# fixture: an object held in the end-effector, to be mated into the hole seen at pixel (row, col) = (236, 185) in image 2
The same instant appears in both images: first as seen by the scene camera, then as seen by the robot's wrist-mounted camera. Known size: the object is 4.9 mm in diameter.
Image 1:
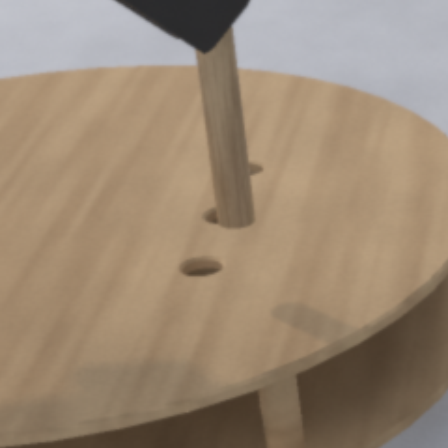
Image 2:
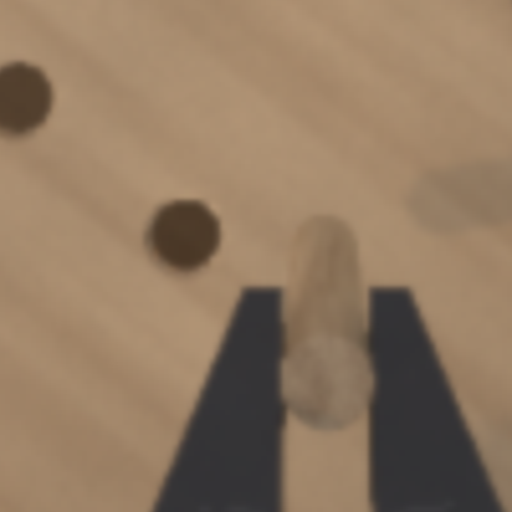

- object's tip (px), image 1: [236, 221]
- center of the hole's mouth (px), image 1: [202, 266]
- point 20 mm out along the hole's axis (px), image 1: [179, 127]
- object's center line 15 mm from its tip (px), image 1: [222, 110]
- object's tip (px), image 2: [324, 248]
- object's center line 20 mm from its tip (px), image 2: [325, 310]
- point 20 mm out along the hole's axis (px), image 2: [163, 297]
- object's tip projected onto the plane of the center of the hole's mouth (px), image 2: [324, 221]
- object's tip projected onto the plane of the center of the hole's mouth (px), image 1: [246, 290]
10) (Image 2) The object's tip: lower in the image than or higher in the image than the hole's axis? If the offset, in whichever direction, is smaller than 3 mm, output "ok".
ok
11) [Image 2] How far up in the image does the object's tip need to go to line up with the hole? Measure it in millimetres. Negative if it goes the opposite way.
-1.1
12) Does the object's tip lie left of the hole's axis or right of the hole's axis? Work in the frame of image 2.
right
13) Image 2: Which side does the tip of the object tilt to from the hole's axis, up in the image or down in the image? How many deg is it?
1° down
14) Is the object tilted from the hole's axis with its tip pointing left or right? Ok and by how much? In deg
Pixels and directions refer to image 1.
1° left
